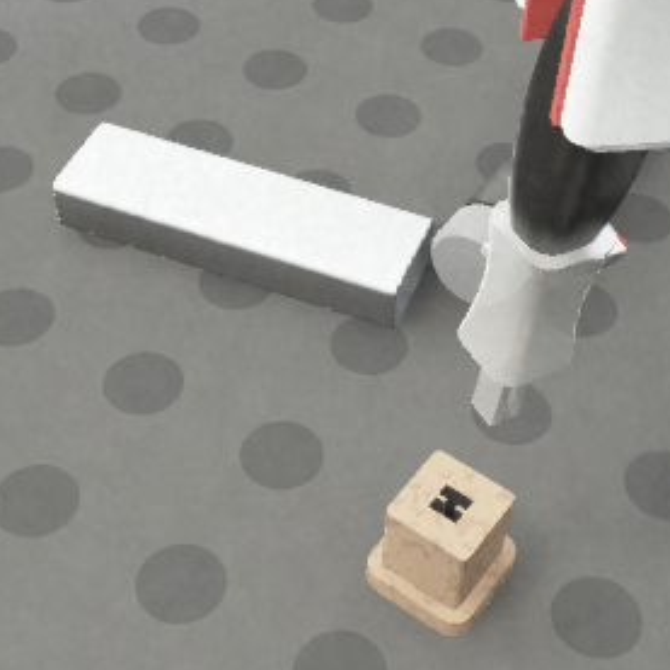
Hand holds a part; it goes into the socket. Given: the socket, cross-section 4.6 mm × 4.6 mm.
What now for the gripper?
Swing the part's upper end 5 degrees left and 2 degrees to the near side, pivoting on its lower end. Twist it 23 degrees counterclockwise, as seen from its upper end. Move the part 3.1 mm left and 0.9 mm to the far side. Then guide it straight in.
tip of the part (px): (492, 412)
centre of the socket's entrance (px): (451, 503)
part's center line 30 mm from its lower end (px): (552, 231)
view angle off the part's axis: 41 degrees
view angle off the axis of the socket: 34 degrees
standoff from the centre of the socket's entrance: 22.3 mm
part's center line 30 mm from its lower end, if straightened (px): (528, 233)
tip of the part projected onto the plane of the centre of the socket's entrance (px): (473, 513)
